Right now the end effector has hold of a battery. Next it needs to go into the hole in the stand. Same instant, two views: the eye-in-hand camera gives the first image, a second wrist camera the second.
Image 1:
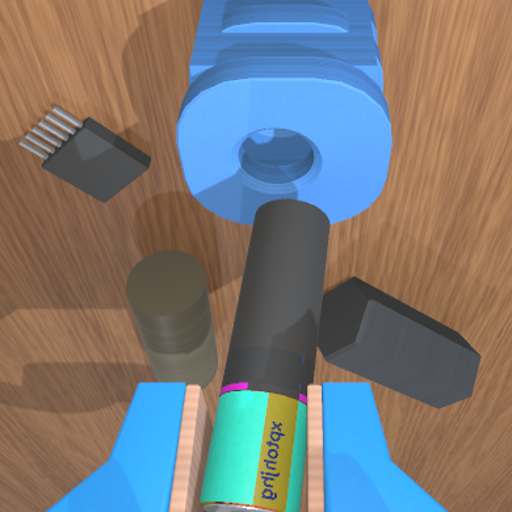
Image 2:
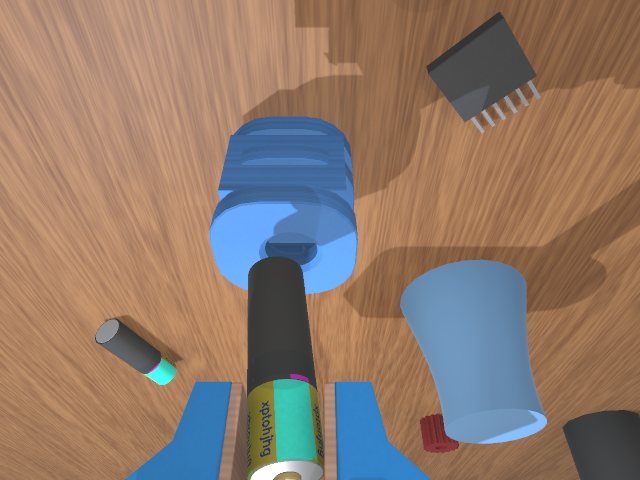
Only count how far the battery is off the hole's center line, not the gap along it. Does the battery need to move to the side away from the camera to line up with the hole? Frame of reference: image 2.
Yes
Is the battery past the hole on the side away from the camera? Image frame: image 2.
No
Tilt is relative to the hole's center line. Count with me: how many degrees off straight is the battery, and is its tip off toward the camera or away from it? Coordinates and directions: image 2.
7 degrees, away from the camera.
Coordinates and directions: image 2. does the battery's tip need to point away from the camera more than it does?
no
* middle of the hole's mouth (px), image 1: (276, 163)
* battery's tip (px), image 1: (292, 219)
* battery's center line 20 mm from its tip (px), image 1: (277, 317)
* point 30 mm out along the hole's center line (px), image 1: (270, 293)
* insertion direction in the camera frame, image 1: [0.00, -0.75, 0.66]
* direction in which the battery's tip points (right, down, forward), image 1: [0.12, -0.81, 0.57]
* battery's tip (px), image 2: (275, 275)
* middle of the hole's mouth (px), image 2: (291, 254)
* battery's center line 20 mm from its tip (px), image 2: (279, 338)
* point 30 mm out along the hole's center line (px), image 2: (285, 349)
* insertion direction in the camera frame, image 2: [0.00, -0.75, 0.66]
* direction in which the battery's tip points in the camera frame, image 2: [-0.12, -0.67, 0.74]
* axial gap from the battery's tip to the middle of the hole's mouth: 10.9 mm
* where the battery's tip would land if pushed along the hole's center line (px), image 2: (278, 244)
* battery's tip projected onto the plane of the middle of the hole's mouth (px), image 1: (293, 178)
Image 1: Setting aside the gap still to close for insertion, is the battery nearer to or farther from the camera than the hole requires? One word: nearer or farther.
farther
